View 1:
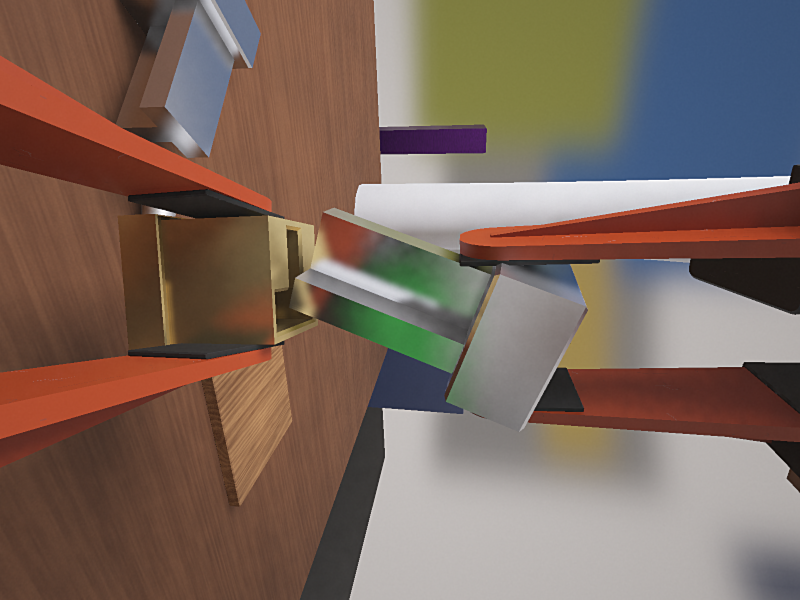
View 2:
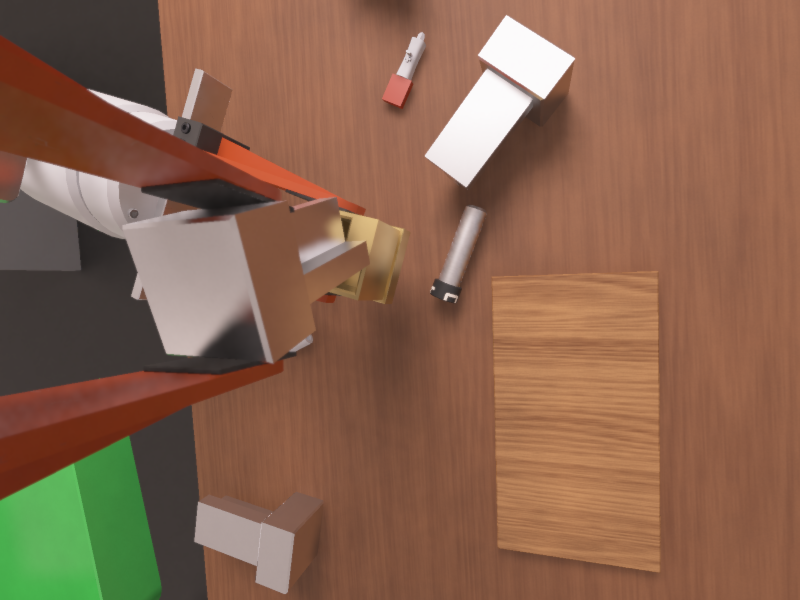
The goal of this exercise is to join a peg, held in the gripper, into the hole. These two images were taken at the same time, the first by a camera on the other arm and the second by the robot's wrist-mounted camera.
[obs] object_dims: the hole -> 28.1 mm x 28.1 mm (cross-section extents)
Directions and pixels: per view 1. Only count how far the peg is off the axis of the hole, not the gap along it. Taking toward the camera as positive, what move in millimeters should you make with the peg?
2.4 mm

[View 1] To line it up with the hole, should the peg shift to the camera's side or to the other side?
the camera's side

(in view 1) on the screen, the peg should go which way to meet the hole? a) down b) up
a

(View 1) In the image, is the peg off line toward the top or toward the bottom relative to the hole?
Toward the top

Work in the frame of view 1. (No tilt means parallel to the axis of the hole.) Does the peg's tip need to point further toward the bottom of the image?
Yes

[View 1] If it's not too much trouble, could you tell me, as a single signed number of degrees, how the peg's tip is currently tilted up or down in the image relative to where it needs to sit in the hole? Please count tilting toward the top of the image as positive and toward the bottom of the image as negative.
+22°

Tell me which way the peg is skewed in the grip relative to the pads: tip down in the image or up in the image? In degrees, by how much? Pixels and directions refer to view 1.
21° up

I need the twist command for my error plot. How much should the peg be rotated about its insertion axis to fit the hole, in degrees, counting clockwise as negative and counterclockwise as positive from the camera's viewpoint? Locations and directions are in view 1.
-16°

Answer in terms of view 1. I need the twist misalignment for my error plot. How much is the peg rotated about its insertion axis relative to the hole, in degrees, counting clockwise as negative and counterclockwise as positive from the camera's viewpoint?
16°
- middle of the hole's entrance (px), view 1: [296, 278]
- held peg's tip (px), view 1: [318, 252]
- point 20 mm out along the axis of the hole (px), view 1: [362, 276]
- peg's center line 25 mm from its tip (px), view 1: [397, 282]
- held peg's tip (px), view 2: [334, 232]
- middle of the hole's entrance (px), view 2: [331, 250]
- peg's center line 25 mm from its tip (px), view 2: [297, 248]
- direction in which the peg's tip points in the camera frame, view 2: [0.37, -0.36, 0.86]
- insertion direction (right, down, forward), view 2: [0.29, 0.00, 0.96]
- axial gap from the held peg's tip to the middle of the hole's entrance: 6.3 mm
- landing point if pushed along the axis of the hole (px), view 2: [341, 234]
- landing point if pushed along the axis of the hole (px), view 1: [298, 253]

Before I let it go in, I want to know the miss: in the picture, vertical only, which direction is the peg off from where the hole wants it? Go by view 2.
Up

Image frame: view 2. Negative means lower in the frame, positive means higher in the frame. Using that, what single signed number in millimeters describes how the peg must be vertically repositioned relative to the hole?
-7.4 mm
